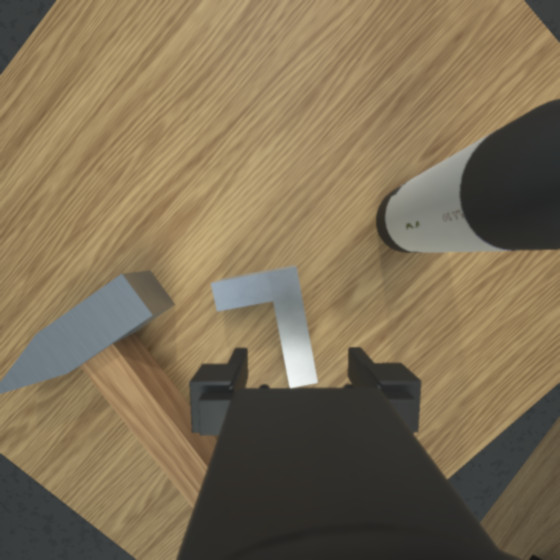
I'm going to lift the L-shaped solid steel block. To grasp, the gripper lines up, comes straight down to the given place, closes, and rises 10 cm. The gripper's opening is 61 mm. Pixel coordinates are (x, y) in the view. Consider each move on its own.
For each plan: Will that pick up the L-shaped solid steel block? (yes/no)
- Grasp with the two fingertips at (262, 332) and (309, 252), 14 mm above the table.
yes
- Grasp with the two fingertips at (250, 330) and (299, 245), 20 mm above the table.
yes
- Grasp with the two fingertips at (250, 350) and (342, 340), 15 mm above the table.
yes
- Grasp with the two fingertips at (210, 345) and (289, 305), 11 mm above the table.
no
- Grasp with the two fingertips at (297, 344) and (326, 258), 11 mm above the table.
no
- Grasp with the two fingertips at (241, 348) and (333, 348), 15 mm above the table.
yes
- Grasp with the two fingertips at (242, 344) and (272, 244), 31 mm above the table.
no
